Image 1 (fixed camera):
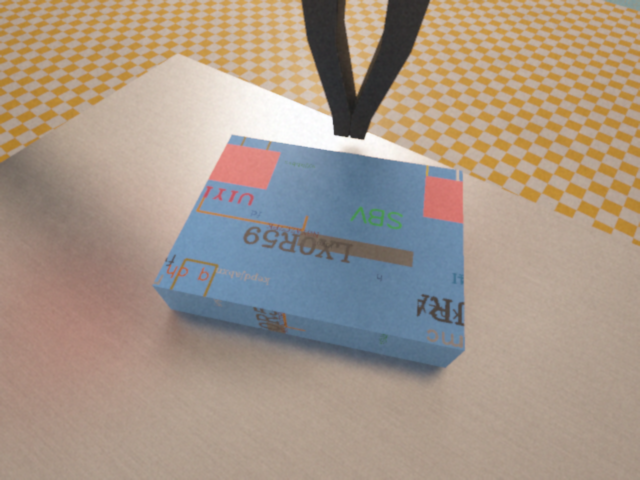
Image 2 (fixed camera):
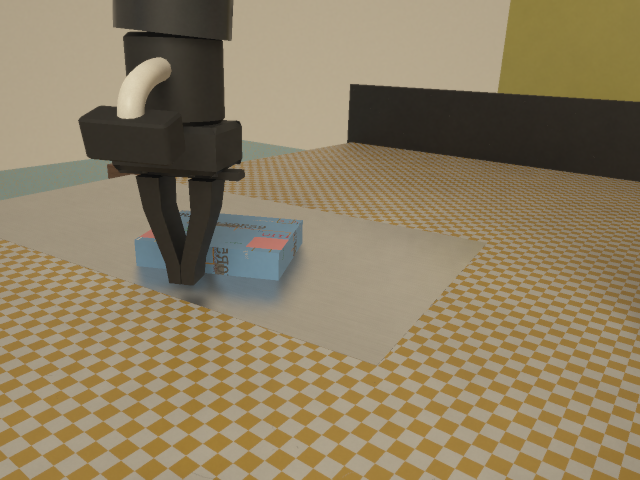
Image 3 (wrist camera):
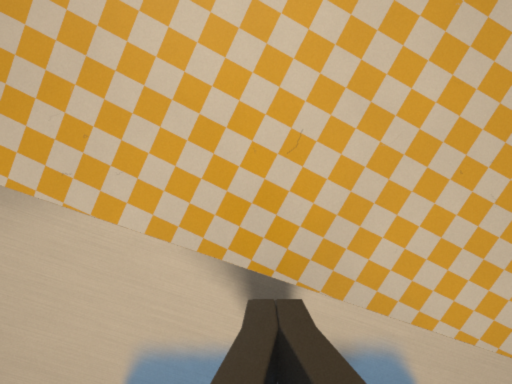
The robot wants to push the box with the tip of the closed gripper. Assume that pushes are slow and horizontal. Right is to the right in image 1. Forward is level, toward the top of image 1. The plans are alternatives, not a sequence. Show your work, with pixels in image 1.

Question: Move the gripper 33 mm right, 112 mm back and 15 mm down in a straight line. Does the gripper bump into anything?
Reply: Path of the gripper's tip: (351, 126) to (428, 304)
Height above the table: 11 mm to -4 mm
After 31 mm, a finger hits the box at (374, 157).
Answer: Yes.

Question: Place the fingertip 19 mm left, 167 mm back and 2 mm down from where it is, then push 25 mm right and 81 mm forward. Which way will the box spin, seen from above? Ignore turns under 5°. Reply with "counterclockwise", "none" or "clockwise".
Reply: Center of mass: (324, 236)
Path: (321, 425) to (371, 244)
Looking along the push, its line passes 23 mm right of the center of mass.
Pushing on the right turns it counterclockwise.
Answer: counterclockwise

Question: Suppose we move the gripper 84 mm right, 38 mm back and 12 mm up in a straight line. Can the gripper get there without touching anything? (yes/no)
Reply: Path of the gripper's tip: (351, 126) to (512, 156)
Height above the table: 11 mm to 23 mm
Nothing is in the way.
Answer: yes

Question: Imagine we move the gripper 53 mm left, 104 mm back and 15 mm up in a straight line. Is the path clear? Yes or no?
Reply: Path of the gripper's tip: (351, 126) to (242, 254)
Height above the table: 11 mm to 26 mm
After 28 mm, a finger hits the box at (332, 150).
Answer: No

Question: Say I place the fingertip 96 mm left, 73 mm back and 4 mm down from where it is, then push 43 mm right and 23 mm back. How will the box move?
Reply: Center of mass: (324, 236)
Path: (172, 223) to (251, 262)
Looking along the push, its line passes 28 mm right of the center of mass.
Pushing on the right turns it counterclockwise.
Answer: It slides, and turns counterclockwise by about 10° (seen from above).
